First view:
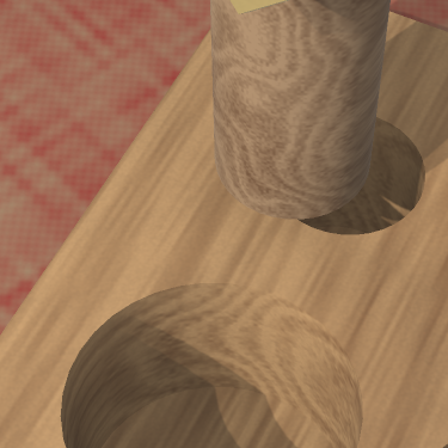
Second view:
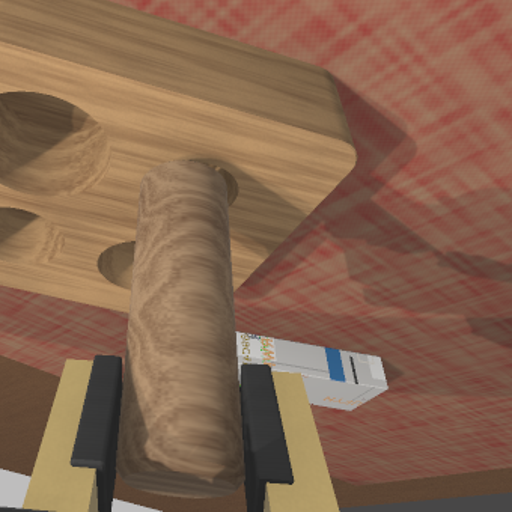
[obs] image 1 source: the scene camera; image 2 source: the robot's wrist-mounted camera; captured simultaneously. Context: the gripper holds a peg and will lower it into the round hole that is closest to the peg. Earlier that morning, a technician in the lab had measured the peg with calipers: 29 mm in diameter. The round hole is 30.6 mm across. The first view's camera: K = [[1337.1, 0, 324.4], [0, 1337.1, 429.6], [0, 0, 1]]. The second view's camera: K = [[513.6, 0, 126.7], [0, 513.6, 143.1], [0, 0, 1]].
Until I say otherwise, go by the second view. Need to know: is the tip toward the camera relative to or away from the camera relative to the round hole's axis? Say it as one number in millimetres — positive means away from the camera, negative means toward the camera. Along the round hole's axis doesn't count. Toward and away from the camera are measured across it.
-10.4
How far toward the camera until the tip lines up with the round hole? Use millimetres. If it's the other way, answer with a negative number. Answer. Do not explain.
-10.4
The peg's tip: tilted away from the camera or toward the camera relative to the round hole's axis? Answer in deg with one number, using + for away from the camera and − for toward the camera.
0
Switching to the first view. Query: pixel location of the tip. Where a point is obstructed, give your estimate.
(292, 164)
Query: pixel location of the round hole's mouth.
(346, 171)
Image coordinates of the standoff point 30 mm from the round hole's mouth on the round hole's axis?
(358, 58)
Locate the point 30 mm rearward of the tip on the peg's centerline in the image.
(297, 46)
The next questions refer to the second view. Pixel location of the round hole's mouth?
(195, 191)
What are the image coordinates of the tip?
(183, 184)
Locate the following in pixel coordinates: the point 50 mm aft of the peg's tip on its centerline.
(181, 326)
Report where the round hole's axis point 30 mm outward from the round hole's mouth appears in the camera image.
(195, 263)
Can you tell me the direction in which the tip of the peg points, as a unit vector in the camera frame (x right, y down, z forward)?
[0.09, -0.71, 0.69]
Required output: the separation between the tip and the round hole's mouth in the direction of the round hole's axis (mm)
5.9 mm
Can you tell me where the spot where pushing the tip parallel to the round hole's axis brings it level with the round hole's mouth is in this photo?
(183, 171)
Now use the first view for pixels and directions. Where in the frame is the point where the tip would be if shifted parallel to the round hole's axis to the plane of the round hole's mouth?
(291, 184)
